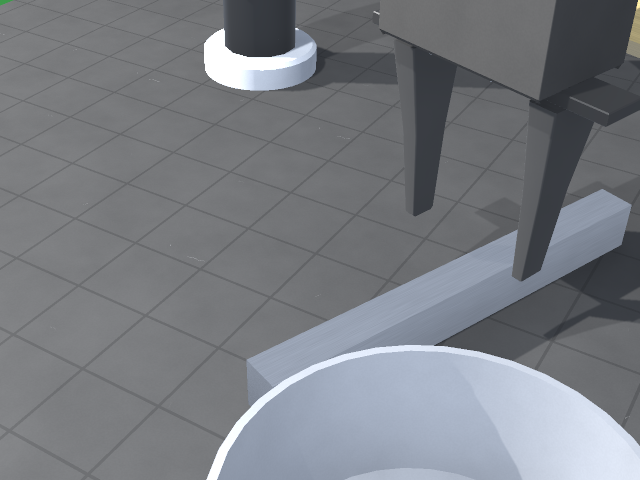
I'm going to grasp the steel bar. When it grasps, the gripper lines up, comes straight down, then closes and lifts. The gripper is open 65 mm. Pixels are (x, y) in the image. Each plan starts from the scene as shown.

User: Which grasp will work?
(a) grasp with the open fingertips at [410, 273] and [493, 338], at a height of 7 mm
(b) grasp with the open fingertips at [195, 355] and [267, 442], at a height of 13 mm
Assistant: (a)
